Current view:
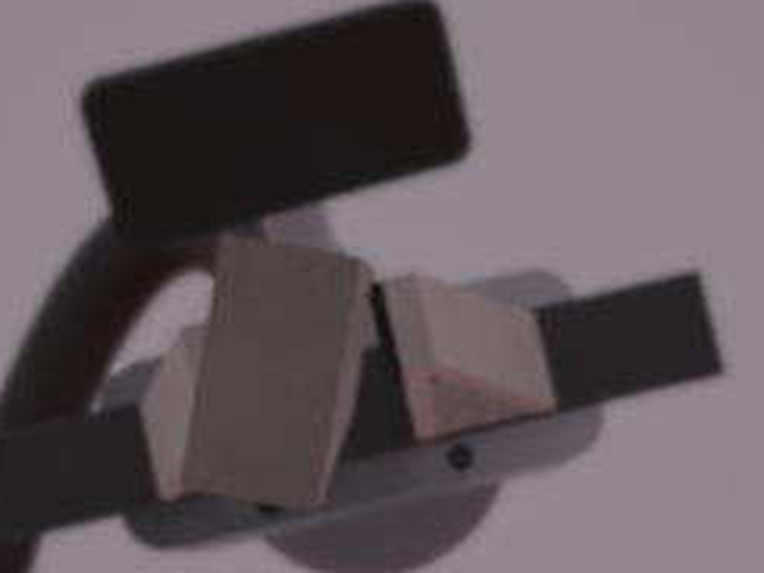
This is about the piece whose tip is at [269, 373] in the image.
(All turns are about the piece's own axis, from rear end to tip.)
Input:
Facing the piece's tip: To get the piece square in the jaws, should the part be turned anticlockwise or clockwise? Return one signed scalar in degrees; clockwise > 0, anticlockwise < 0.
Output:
-23

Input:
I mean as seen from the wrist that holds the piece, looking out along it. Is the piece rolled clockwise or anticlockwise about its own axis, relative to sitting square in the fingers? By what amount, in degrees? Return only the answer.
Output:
Anticlockwise, 23°

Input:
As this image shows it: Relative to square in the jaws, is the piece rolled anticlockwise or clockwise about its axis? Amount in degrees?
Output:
Clockwise, 23°
